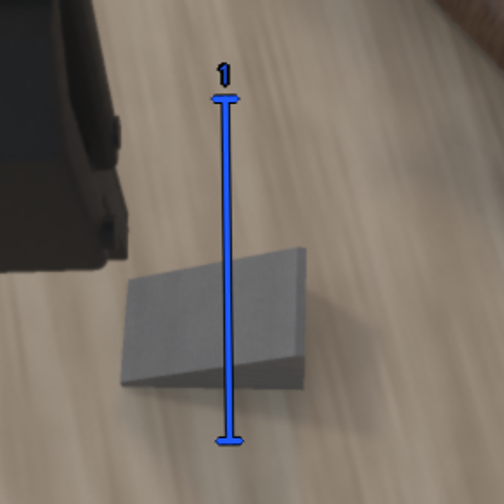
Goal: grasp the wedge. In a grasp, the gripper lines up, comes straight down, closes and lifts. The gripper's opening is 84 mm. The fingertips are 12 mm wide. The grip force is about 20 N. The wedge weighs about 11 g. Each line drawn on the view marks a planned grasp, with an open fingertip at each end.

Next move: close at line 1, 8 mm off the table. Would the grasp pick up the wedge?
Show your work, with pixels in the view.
Open fingertips: (225, 98) and (229, 441)
Way in: clear.
The fingers overlap it by 9 mm from their tips.
Width at the pads: 24 mm
Once gripped, the pads press on it head-on.
Weight: about 11 g
Center of mass: (236, 324), 2 mm horizontally from the middle of where it's gripped
The pads can hold that.
Answer: Yes.
